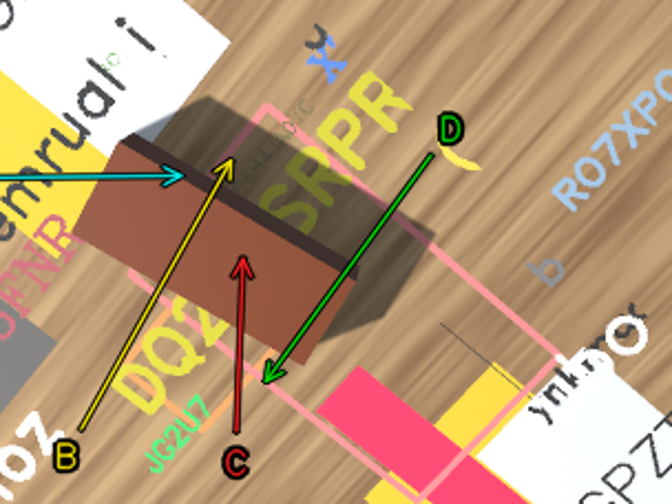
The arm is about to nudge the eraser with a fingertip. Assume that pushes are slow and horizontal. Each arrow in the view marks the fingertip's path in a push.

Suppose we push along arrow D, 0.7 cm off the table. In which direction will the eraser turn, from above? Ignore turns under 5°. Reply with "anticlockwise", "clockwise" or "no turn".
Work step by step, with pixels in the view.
The push goes from (431, 155) to (265, 381).
In the view, it goes mostly down.
The center of mass is at (219, 250).
The push's line passes right of the center of mass.
Pushing down, right of the center of mass, turns it clockwise.
Answer: clockwise
